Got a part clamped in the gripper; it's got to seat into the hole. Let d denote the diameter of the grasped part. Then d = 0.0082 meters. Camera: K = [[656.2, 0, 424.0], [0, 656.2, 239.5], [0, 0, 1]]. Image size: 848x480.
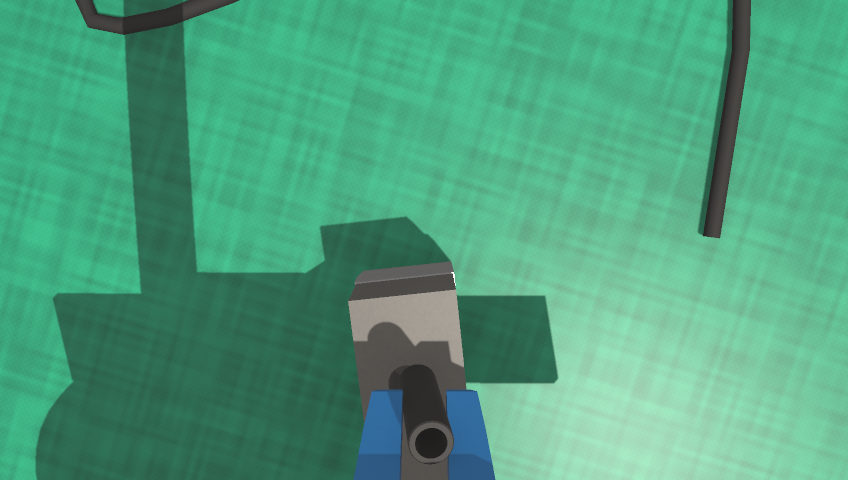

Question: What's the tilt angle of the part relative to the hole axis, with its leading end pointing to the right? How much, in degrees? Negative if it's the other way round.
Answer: -5.4

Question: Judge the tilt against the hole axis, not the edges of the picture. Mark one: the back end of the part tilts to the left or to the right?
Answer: right

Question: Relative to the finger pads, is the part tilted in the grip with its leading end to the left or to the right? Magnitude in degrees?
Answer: 5.4 degrees left

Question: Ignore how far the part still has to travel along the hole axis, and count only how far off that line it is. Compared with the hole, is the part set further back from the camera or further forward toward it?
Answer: Further forward

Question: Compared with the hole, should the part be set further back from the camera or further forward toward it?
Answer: Further back

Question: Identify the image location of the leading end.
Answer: [417, 382]

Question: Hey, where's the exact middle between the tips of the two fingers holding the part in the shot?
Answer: [424, 397]

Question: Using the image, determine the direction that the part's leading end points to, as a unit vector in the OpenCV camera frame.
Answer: [-0.09, -0.16, 0.98]

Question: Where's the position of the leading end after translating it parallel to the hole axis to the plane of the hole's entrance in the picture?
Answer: [417, 377]

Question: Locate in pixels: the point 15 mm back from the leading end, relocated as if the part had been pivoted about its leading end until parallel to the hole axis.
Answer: [416, 410]
